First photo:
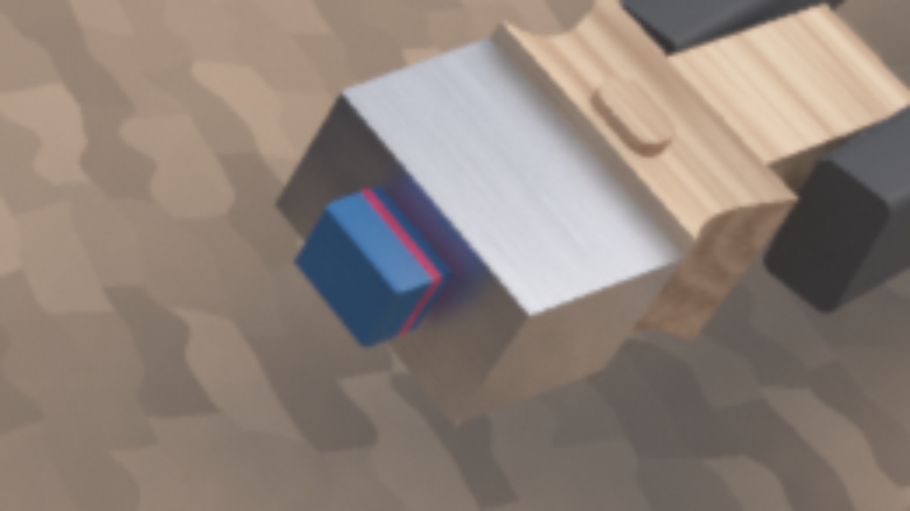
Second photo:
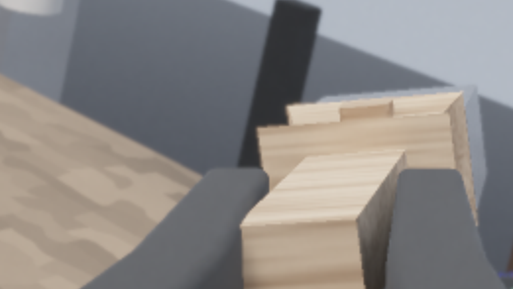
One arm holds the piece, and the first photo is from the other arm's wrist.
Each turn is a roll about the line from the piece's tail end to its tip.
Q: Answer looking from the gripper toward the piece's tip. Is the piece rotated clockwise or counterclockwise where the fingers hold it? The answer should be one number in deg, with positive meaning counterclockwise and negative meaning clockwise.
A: 6
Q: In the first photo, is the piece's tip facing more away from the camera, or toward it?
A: Toward
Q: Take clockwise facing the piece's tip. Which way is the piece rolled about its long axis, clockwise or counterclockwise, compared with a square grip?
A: Clockwise
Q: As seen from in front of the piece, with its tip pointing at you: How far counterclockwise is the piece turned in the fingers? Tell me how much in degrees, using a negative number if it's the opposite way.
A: -6
